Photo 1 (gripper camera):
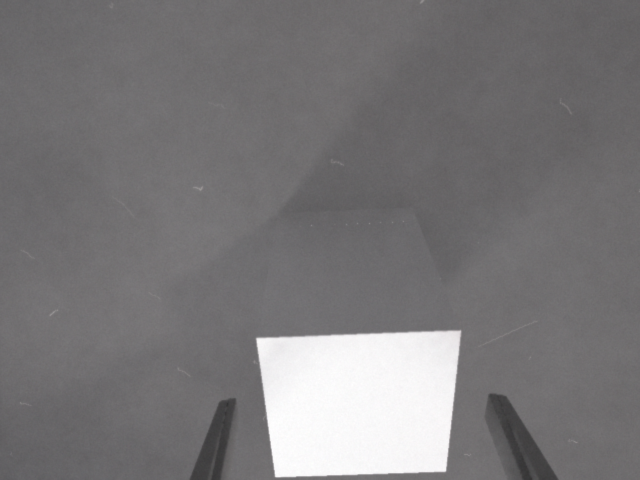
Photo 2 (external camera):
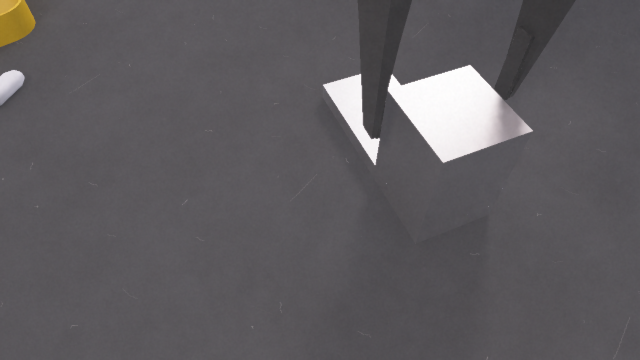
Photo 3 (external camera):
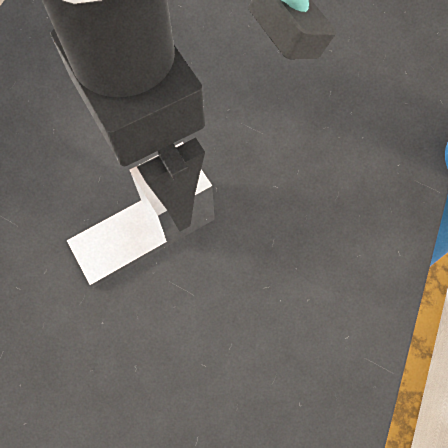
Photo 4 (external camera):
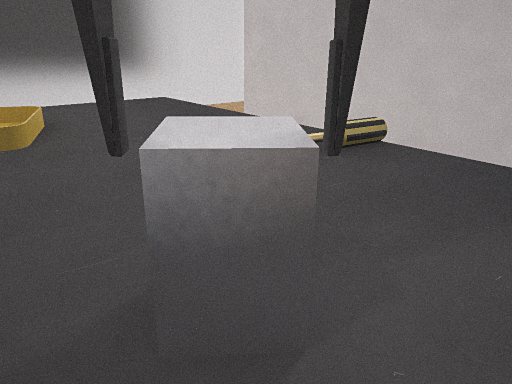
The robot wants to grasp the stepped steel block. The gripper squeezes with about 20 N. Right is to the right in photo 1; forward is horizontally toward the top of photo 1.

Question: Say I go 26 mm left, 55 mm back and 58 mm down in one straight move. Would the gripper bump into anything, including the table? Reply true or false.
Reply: true
